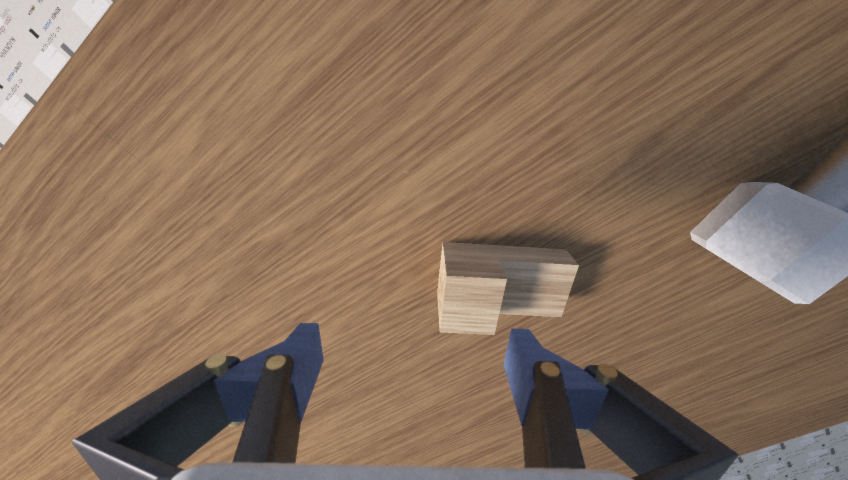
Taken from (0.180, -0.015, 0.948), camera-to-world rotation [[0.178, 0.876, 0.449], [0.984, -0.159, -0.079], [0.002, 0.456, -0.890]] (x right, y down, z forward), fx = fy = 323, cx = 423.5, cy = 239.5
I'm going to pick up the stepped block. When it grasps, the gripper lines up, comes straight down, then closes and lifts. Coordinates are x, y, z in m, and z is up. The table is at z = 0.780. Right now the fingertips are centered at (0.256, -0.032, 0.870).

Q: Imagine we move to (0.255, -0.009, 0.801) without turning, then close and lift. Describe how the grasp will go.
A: The fingers miss it, and close on air.
